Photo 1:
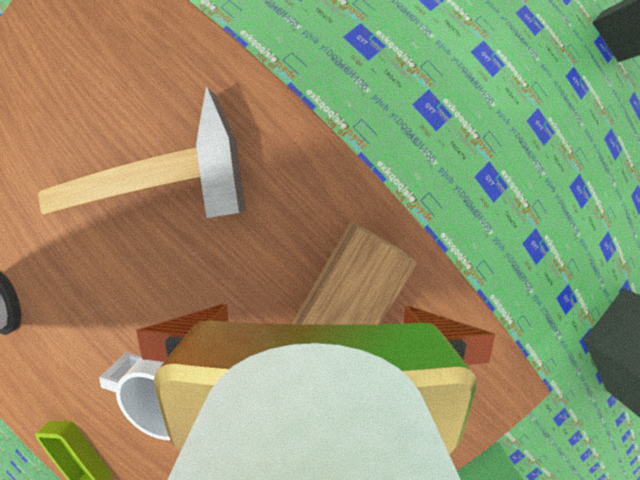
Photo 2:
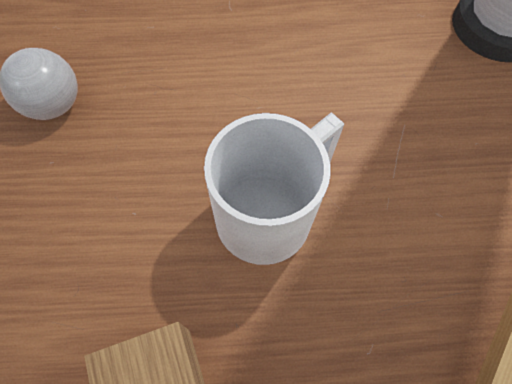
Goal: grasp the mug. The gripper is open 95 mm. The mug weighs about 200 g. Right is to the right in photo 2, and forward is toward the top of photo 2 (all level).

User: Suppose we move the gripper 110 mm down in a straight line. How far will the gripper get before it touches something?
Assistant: About 83 mm
